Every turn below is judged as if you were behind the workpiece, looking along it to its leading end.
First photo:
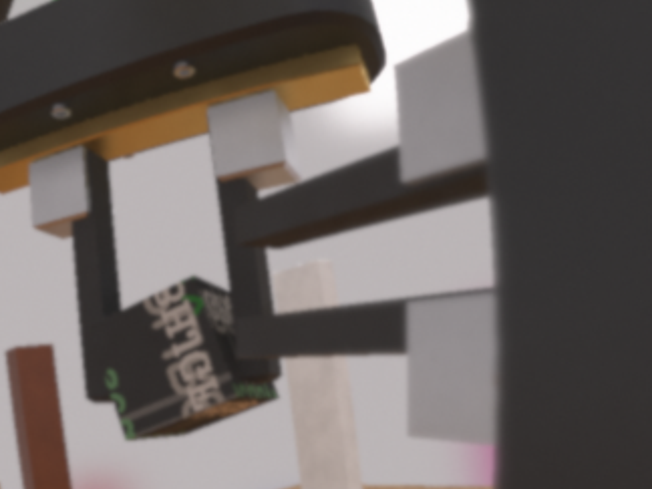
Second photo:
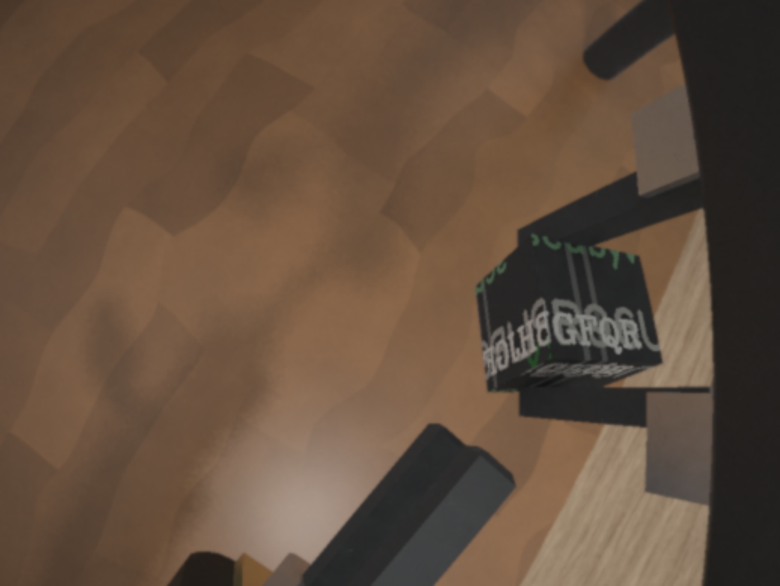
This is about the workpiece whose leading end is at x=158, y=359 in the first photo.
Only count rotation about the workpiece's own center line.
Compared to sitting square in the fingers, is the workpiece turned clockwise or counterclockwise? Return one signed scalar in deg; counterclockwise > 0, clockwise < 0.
-14

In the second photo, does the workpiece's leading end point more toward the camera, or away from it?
Toward
